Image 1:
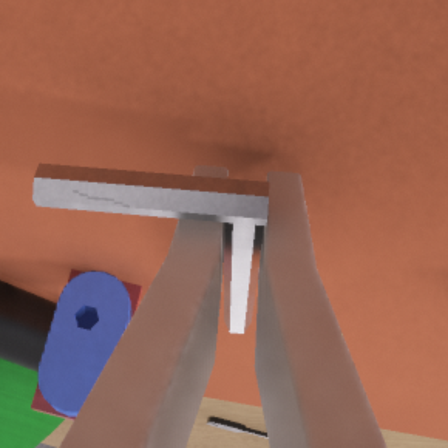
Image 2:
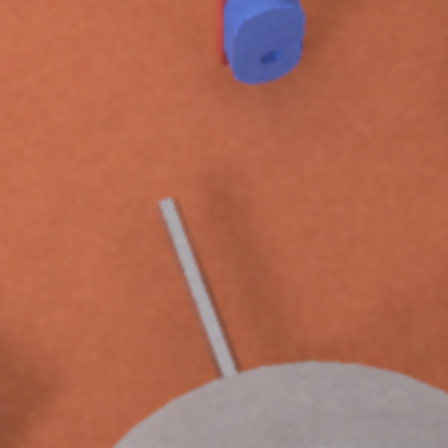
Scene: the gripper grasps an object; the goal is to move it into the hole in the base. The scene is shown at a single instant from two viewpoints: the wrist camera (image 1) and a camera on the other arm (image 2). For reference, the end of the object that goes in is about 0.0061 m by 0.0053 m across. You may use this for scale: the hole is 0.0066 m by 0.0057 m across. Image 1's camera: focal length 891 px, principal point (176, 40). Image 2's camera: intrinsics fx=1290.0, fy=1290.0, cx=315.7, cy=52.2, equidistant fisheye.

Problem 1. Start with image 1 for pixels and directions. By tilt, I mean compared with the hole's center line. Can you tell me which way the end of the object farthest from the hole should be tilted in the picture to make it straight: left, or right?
Right

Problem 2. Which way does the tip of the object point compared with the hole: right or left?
Right

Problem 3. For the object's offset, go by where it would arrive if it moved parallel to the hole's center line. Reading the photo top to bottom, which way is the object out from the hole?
Toward the bottom

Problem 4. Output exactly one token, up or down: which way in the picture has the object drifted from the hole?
down

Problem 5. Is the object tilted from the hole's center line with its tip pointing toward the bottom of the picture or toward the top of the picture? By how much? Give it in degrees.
0°

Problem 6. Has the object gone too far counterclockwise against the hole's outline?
Yes

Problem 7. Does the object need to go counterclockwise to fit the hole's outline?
No

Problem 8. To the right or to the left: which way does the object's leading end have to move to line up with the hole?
Left

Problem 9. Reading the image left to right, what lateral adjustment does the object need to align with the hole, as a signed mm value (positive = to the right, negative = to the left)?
-36.3 mm
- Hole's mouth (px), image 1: (86, 317)
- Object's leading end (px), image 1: (237, 321)
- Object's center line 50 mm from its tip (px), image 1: (241, 263)
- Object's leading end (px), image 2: (166, 202)
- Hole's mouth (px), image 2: (272, 57)
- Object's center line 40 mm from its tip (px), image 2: (220, 348)
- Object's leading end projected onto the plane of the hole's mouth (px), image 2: (134, 95)
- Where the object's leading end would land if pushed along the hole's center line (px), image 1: (229, 345)
